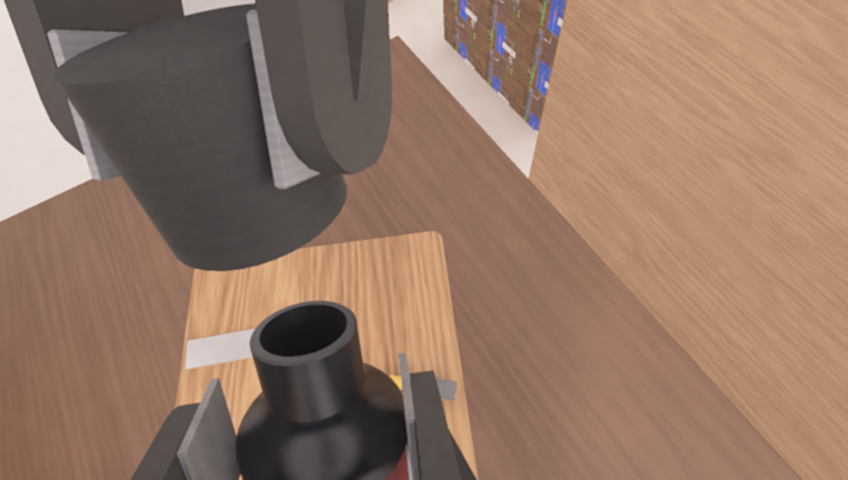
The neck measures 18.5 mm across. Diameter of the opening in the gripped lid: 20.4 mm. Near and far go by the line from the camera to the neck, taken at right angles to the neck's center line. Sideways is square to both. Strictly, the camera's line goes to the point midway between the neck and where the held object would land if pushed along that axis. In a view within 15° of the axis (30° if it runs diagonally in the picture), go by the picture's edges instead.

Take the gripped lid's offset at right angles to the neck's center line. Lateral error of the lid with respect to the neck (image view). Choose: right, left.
Left
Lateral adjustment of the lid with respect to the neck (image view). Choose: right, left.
Right
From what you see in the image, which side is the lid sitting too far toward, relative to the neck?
The left
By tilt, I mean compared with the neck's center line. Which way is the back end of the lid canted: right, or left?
It's canted left.
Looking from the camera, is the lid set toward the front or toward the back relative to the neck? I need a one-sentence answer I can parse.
It is set toward the front.
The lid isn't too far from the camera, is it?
No, it isn't.
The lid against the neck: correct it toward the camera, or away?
away
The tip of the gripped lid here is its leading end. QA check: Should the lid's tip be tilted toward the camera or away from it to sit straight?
The tip should be tilted 11.5° toward the camera.
